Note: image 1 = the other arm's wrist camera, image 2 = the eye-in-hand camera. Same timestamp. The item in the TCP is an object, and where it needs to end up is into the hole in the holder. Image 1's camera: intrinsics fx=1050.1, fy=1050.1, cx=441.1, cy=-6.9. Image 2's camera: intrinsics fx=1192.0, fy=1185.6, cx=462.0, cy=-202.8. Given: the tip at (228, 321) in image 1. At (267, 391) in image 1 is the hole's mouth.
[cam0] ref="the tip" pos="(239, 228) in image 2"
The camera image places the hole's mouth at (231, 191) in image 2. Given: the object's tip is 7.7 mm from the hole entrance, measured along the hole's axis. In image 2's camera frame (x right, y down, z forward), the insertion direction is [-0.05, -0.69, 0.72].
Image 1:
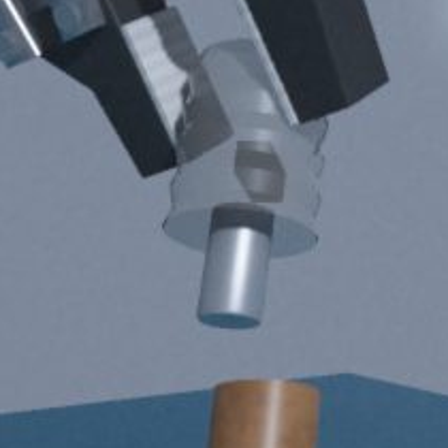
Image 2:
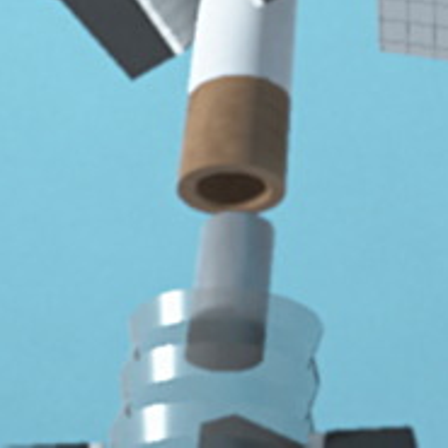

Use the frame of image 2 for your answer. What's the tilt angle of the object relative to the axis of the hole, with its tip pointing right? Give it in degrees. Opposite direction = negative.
2
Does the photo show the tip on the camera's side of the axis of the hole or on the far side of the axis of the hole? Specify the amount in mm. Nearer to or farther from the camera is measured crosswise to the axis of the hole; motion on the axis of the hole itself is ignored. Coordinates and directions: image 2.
6.1 mm to the camera's side
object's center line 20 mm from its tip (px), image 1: (249, 173)
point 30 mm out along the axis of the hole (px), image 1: (288, 168)
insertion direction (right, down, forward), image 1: [-0.01, 0.84, -0.54]
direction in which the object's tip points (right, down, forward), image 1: [-0.03, 0.85, -0.52]
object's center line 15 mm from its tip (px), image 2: (223, 363)
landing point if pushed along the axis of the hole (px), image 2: (244, 166)
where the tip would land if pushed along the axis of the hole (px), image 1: (221, 384)
